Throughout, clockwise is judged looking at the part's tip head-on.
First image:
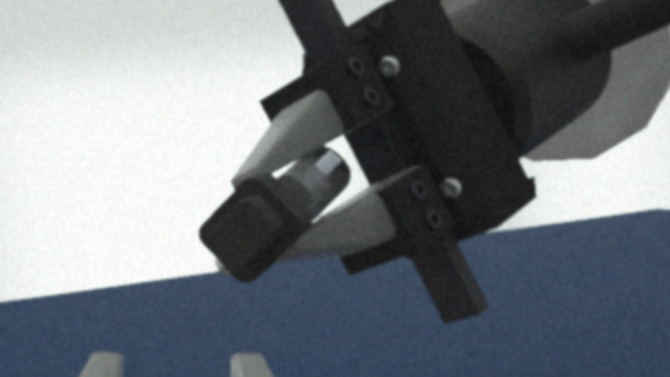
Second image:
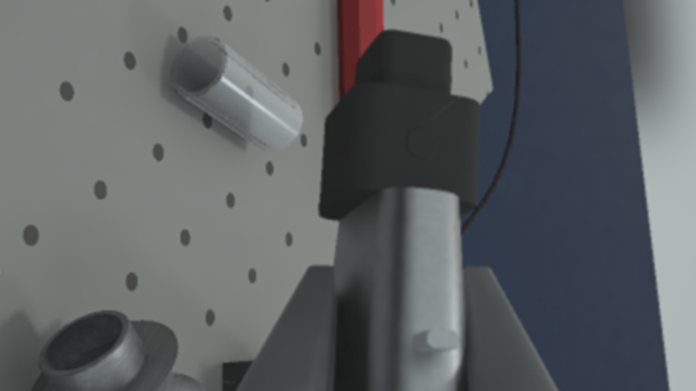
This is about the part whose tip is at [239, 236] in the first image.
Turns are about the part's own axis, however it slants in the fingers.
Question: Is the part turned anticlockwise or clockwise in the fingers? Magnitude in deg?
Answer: Anticlockwise, 18°
